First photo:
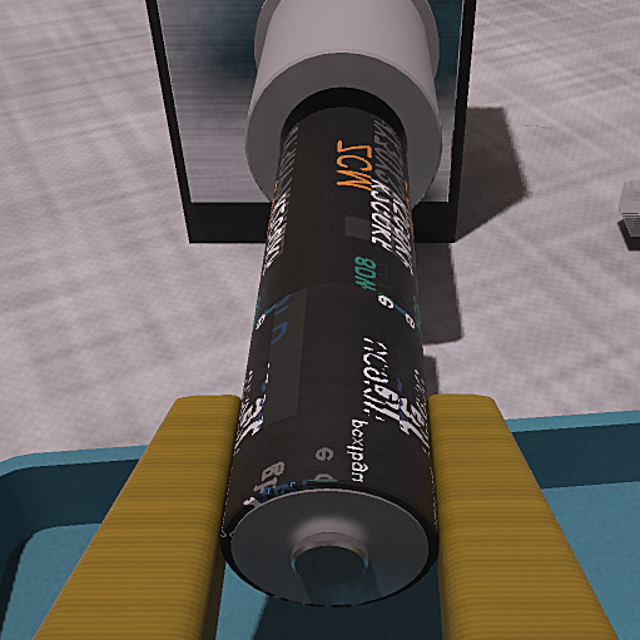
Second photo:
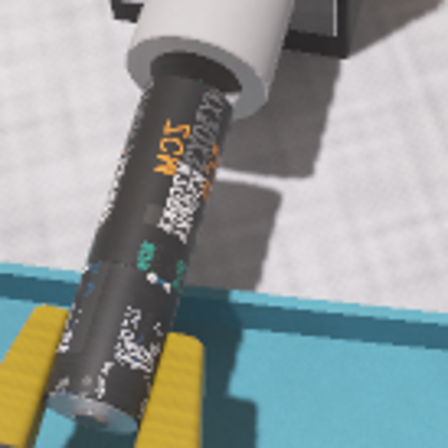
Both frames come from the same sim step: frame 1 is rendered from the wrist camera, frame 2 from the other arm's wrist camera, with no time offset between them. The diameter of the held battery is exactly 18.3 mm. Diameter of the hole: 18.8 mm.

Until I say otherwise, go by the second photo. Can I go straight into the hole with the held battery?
Yes. It's lined up and straight, so push it straight in.
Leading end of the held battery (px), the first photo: (343, 167)
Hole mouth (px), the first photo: (343, 150)
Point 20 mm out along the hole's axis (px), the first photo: (341, 223)
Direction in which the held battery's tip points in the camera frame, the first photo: [0.00, -0.69, 0.72]
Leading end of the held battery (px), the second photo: (188, 101)
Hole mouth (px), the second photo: (195, 80)
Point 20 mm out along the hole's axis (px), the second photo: (167, 167)
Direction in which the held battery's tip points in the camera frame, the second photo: [0.21, -0.83, 0.51]
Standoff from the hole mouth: 5.0 mm
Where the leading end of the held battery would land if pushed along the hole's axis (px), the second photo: (195, 80)
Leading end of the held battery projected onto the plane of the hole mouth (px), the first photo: (343, 151)
